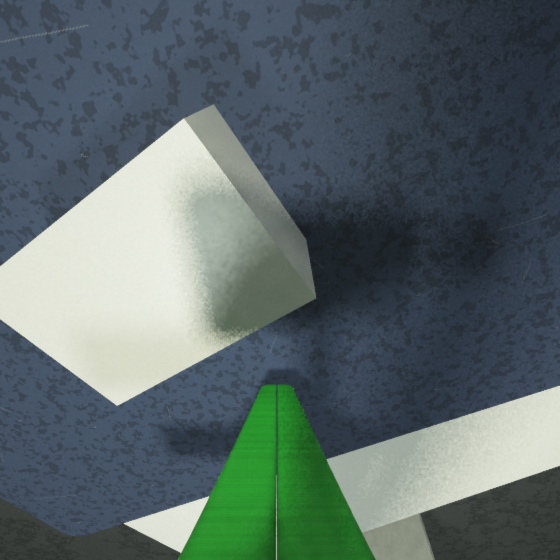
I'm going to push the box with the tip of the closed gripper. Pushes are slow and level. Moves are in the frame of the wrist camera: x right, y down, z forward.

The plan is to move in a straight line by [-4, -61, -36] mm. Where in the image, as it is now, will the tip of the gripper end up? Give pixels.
[261, 211]

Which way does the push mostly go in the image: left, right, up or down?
up

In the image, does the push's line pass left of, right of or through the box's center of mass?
Right of it

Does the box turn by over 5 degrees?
Yes.
